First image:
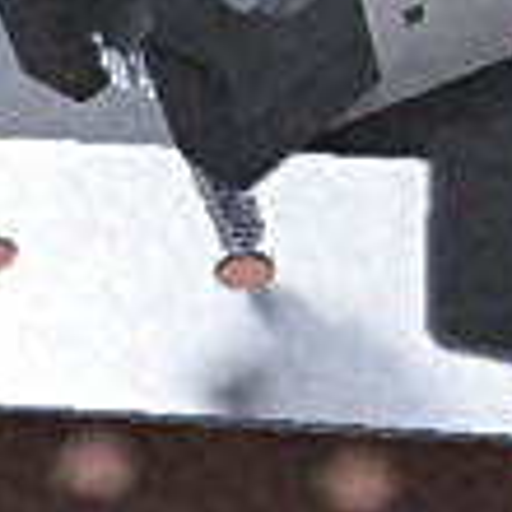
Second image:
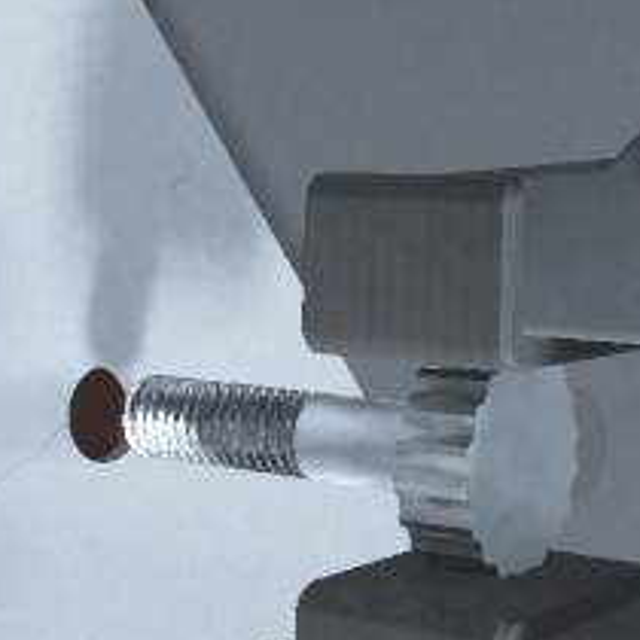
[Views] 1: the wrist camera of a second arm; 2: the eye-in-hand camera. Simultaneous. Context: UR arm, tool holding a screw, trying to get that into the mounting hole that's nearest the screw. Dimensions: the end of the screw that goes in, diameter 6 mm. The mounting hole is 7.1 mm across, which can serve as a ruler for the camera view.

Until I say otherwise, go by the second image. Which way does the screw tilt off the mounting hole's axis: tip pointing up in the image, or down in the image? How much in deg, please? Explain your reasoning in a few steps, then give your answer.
Tip at (148, 414)
30 mm back along its center line: (518, 461)
If it were straight, that would be at (484, 428)
The difference has a component of 32.0 px down in the image
At about 16.47 px/mm, that's 32.0 / 16.47 = 1.9 mm
Its back end leans asin(1.9 / 30) = 4° that way, so its tip points up in the image
Answer: up, 4 degrees
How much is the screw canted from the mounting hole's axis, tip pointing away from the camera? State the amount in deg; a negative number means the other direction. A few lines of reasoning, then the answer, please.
Tip at (148, 414)
30 mm back along its center line: (518, 461)
If it were straight, that would be at (484, 428)
The difference has a component of 40.2 px away from the camera
At about 9.81 px/mm, that's 40.2 / 9.81 = 4.1 mm
Its back end leans asin(4.1 / 30) = 8° that way, so its tip points towards the camera
Answer: -8
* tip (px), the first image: (241, 236)
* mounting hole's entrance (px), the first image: (244, 270)
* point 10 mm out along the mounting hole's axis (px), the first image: (235, 199)
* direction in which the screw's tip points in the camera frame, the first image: [0.17, 0.57, 0.80]
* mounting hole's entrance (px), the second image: (105, 414)
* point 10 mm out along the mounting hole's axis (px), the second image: (200, 418)
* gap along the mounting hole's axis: 4.8 mm
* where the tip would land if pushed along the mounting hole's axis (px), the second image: (104, 413)
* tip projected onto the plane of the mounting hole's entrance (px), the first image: (245, 270)
